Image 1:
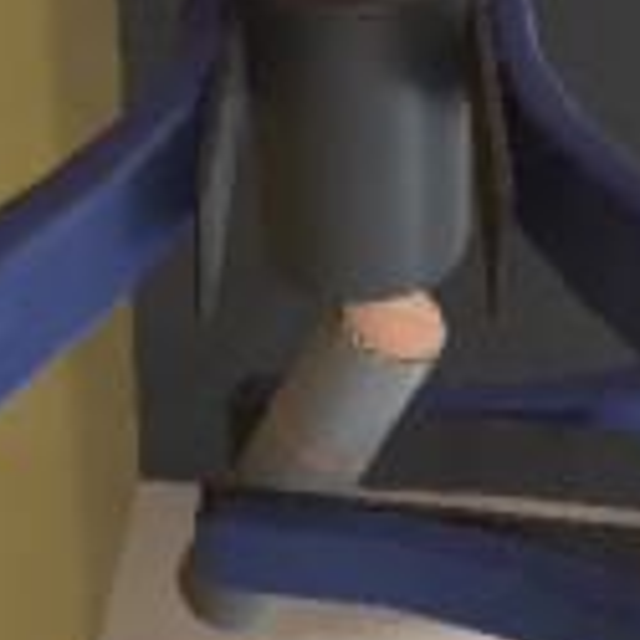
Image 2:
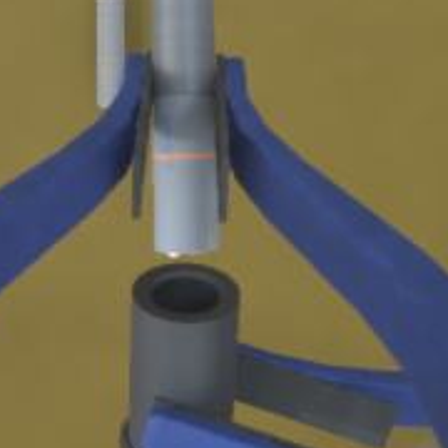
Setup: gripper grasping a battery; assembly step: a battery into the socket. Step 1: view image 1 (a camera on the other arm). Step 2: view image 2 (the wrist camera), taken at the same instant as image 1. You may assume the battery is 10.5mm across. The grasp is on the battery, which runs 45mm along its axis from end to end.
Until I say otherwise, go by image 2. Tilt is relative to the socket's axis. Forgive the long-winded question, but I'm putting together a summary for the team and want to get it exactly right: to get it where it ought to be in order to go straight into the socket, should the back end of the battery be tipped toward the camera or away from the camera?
Toward
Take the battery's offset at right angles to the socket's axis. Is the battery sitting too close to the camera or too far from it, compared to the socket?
Too close
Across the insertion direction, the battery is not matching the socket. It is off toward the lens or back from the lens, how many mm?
Toward the lens, 2.6 mm.
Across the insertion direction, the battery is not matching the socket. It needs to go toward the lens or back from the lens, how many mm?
Back from the lens, 2.6 mm.
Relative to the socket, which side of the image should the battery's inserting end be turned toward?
Left
